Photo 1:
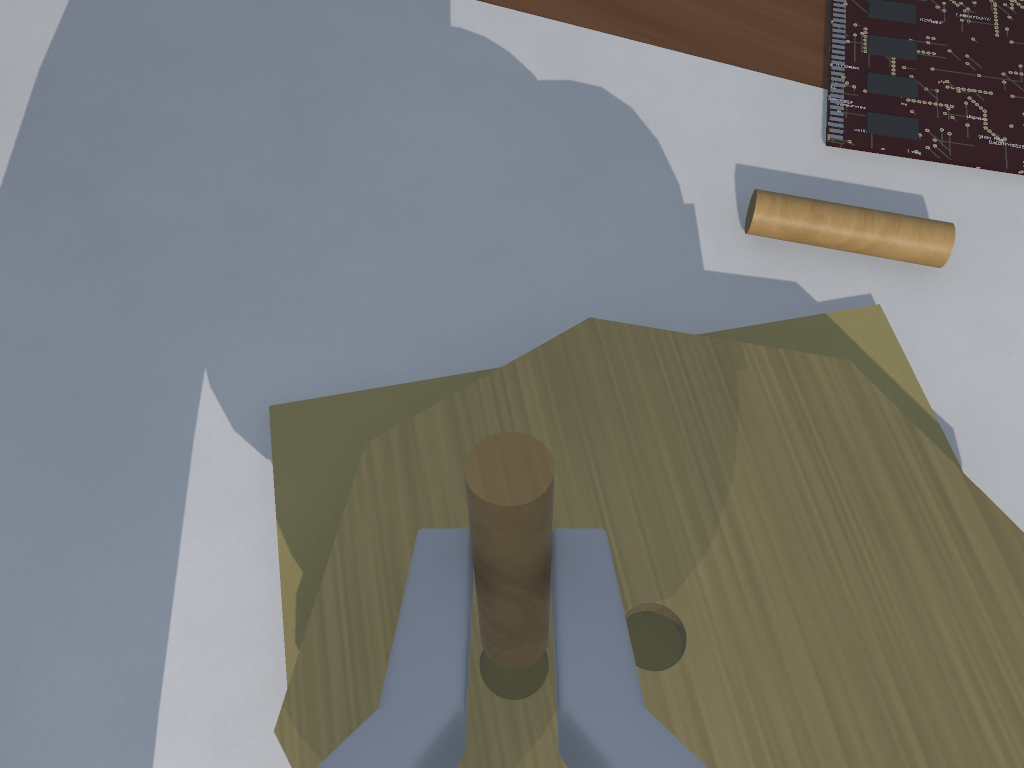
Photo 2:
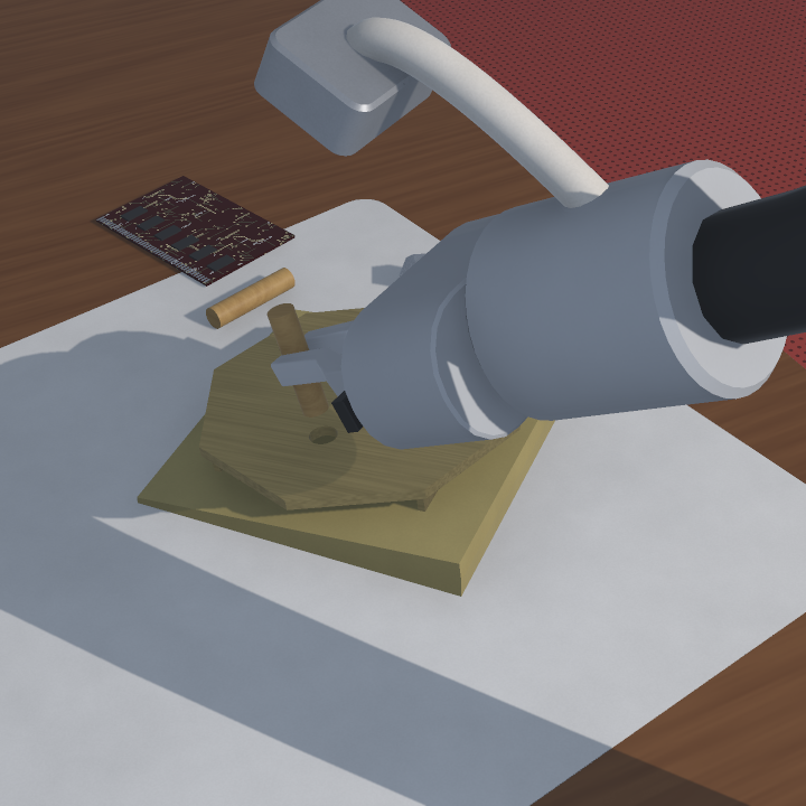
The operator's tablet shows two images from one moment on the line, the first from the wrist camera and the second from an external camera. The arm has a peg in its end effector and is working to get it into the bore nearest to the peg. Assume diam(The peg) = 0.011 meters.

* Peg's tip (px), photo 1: (514, 636)
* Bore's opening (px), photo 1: (514, 664)
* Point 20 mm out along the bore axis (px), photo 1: (514, 632)
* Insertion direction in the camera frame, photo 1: [0.00, 0.51, 0.86]
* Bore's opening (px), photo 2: (323, 435)
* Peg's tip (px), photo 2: (315, 409)
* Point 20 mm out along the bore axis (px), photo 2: (315, 396)
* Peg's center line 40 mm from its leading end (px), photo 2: (285, 325)
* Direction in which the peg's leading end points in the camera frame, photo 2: [0.26, 0.82, 0.51]
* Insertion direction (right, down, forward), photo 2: [0.12, 0.80, 0.59]
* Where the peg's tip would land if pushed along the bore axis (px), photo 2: (320, 434)
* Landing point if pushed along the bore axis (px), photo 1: (514, 655)

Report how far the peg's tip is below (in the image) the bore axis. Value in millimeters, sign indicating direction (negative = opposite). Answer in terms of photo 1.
-1.4

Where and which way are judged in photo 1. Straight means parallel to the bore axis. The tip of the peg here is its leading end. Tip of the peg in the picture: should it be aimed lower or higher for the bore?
higher

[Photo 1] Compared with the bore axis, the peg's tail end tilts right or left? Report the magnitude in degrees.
Left, 1 deg

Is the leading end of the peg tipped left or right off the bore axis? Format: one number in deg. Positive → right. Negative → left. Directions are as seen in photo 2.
8

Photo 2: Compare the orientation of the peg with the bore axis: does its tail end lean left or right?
Left
